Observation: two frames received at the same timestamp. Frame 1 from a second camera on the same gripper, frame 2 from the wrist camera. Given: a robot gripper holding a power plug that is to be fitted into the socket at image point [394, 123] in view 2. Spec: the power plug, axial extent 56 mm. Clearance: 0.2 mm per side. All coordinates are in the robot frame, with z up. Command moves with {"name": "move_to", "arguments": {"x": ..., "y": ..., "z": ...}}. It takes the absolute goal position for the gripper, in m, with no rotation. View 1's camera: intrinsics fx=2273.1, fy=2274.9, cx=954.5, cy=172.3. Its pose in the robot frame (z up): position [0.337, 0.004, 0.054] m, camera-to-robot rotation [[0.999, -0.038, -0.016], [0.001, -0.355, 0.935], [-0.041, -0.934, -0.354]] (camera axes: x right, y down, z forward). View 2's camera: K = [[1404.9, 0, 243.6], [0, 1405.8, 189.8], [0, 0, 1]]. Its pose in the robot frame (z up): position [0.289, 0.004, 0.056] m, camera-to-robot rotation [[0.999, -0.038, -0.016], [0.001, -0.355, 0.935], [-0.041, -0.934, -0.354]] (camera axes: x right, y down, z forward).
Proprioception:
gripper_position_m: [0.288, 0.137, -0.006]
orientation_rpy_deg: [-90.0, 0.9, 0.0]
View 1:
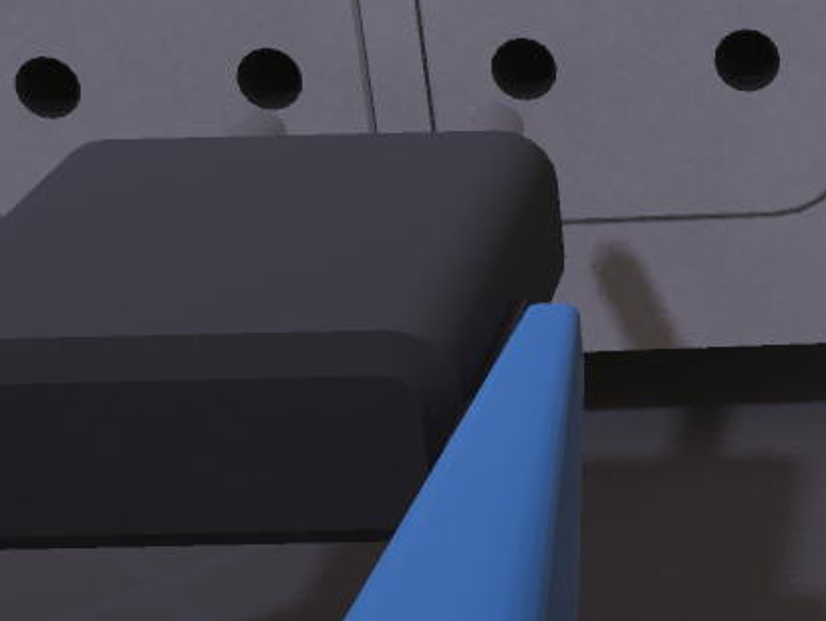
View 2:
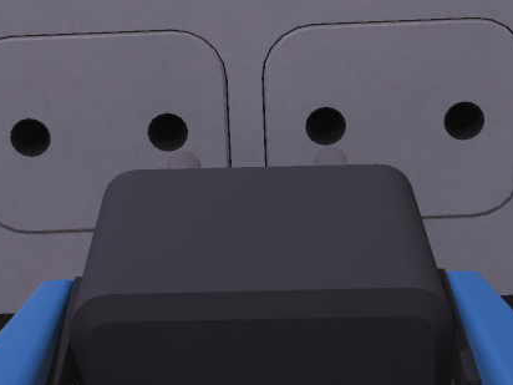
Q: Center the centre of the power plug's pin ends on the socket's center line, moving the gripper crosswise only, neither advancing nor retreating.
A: {"name": "move_to", "arguments": {"x": 0.307, "y": 0.137, "z": -0.005}}

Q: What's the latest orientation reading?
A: [-90.0, 0.9, 0.0]

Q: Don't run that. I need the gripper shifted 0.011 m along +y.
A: {"name": "move_to", "arguments": {"x": 0.288, "y": 0.148, "z": -0.006}}
